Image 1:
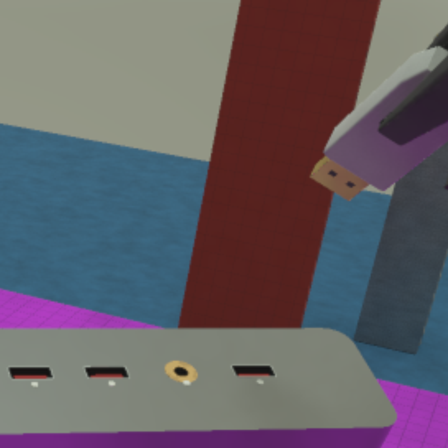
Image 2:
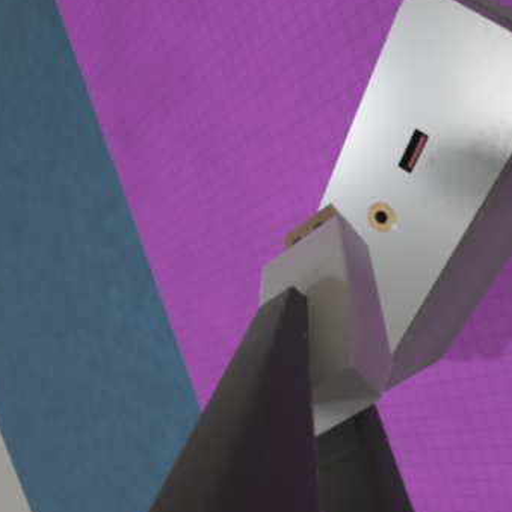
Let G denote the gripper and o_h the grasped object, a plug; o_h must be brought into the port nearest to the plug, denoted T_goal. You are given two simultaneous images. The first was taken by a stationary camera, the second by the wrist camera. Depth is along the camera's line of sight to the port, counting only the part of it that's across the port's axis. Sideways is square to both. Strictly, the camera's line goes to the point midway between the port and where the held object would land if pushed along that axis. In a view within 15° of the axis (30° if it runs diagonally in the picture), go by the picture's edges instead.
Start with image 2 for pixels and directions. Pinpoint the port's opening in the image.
(413, 151)
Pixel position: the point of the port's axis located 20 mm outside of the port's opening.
(388, 164)
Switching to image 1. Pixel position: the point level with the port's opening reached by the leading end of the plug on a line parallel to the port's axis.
(250, 378)
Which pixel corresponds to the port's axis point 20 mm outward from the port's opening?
(276, 317)
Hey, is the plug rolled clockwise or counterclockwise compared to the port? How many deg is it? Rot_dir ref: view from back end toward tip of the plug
clockwise, 31 degrees
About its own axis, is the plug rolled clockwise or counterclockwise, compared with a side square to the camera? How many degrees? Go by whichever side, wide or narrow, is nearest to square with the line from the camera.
counterclockwise, 20 degrees
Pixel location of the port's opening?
(253, 371)
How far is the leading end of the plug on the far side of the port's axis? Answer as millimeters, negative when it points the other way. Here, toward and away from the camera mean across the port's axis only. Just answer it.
-4.1
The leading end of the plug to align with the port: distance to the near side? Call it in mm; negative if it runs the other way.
-4.1
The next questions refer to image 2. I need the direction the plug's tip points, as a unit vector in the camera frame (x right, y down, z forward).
[-0.09, -0.62, 0.78]
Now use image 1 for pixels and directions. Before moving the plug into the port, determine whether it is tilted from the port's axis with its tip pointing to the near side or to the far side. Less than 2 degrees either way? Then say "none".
far side
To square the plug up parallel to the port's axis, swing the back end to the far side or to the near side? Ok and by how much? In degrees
far side, 25 degrees
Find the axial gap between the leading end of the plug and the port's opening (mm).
66.1 mm
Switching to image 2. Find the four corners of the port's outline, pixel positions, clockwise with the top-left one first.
(415, 127), (429, 135), (410, 174), (397, 166)
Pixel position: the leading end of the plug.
(313, 227)
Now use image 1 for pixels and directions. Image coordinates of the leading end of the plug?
(332, 183)
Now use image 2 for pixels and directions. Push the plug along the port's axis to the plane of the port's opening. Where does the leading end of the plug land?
(419, 164)
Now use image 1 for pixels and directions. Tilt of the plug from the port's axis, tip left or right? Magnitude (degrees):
left, 18 degrees
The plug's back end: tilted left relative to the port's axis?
no
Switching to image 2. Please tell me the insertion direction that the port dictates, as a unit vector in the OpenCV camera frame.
[0.40, -0.44, 0.80]
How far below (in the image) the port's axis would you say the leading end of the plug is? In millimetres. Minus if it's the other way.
+4.1
